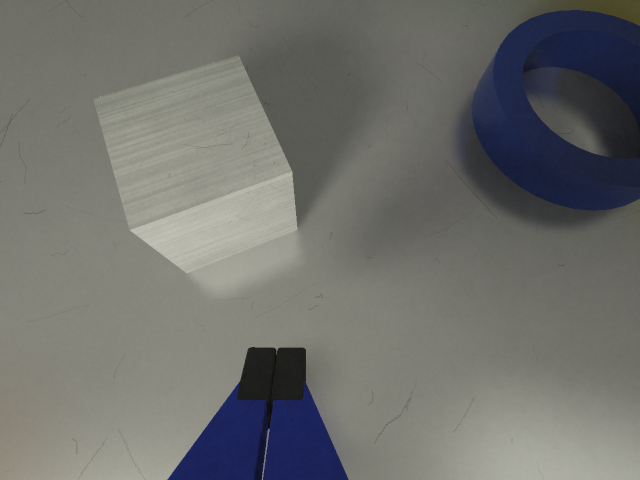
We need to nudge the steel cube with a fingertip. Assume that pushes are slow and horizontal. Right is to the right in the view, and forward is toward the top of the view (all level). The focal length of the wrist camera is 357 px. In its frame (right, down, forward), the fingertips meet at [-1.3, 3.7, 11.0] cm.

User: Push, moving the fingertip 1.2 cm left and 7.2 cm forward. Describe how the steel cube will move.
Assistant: It slides, and turns counterclockwise by about 25° (seen from above).

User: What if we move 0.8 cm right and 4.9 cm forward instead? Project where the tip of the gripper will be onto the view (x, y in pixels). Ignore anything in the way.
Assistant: [306, 215]

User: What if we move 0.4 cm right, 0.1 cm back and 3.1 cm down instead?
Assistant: [293, 366]

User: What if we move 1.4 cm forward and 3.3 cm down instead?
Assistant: [285, 325]

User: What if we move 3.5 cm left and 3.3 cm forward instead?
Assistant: [177, 257]

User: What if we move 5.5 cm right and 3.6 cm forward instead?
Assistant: [441, 249]

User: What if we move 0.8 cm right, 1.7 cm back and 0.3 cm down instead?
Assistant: [304, 421]
